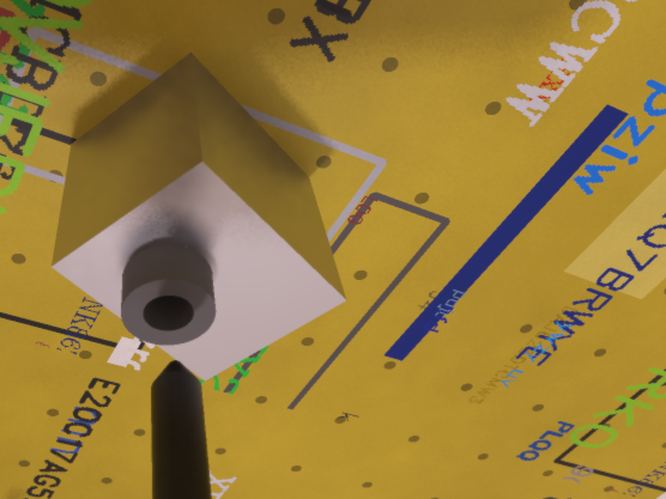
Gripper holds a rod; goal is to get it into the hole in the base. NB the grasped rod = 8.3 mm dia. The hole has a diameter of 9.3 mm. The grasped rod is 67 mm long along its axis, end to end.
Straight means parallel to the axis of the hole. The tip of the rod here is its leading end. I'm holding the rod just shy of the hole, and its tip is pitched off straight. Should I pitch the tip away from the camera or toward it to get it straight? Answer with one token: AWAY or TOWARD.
TOWARD
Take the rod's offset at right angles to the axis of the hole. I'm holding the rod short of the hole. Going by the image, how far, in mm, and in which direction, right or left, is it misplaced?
0.8 mm, right
